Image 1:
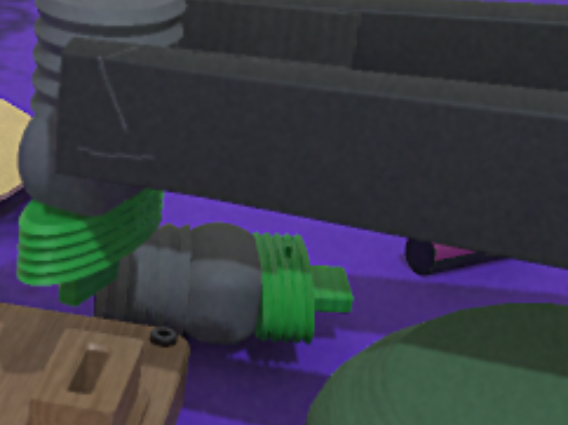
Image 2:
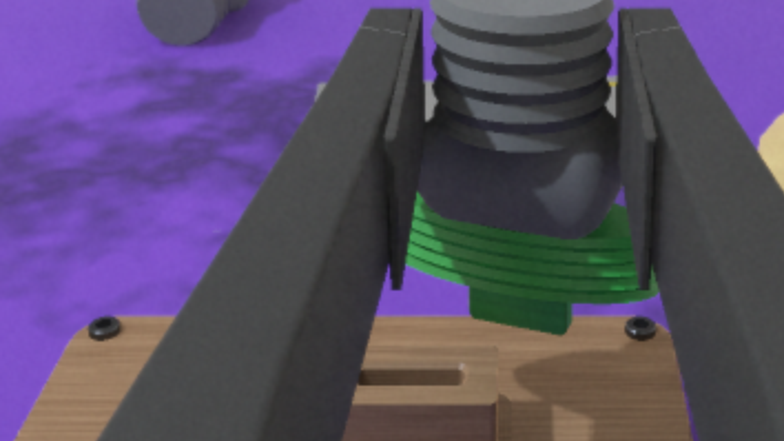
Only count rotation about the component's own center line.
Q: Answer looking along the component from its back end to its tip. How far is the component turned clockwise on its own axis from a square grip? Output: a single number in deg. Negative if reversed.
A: +18
